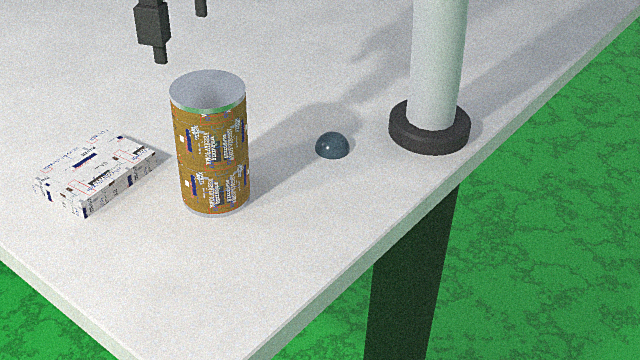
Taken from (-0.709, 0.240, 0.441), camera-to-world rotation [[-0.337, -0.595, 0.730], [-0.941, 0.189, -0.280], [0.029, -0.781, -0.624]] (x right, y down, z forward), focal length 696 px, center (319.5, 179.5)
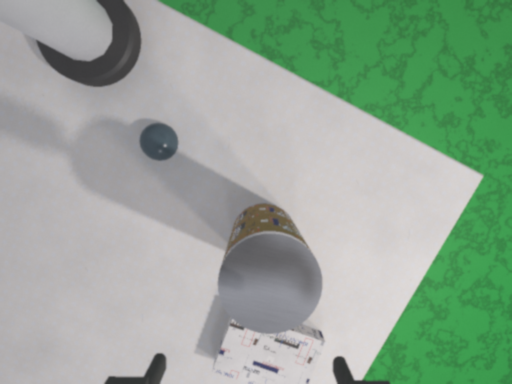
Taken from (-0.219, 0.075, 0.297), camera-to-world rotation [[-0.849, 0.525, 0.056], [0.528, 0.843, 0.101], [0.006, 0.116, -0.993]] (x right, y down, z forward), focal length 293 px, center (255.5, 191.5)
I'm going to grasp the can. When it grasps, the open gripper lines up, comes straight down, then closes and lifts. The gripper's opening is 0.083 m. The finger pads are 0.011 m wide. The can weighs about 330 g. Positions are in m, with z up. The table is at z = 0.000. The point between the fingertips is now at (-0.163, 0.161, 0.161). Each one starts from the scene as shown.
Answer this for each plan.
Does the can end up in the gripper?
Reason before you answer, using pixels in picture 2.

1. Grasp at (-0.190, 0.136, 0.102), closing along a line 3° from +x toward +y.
Open fingertips: (216, 287) and (315, 221)
Their height above the table: 0.102 m
Way in: clear.
The fingers overlap it by 0.020 m from their tips.
Width at the pads: 0.063 m
Once gripped, the pads press on it about 10° from head-on.
Weight: about 330 g
Center of mass: (266, 253), 0.011 m horizontally from the middle of where it's gripped
The pads can hold that.
Answer: Yes.

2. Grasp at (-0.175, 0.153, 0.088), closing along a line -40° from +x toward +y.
Open fingertips: (204, 270) and (314, 285)
Their height above the table: 0.088 m
Way in: clear.
The fingers overlap it by 0.034 m from their tips.
Width at the pads: 0.063 m
Once gripped, the pads press on it about 5° from head-on.
Weight: about 330 g
Center of mass: (266, 253), 0.011 m horizontally from the middle of where it's gripped
The pads can hold that.
Answer: Yes.

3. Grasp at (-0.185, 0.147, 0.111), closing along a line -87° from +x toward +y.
Open fingertips: (232, 226) and (303, 325)
Their height above the table: 0.111 m
Way in: clear.
The fingers overlap it by 0.011 m from their tips.
Width at the pads: 0.065 m
Once gripped, the pads press on it head-on.
Weight: about 330 g
Center of mass: (266, 253), 0.000 m horizontally from the middle of where it's gripped
The pads can hold that.
Answer: Yes.
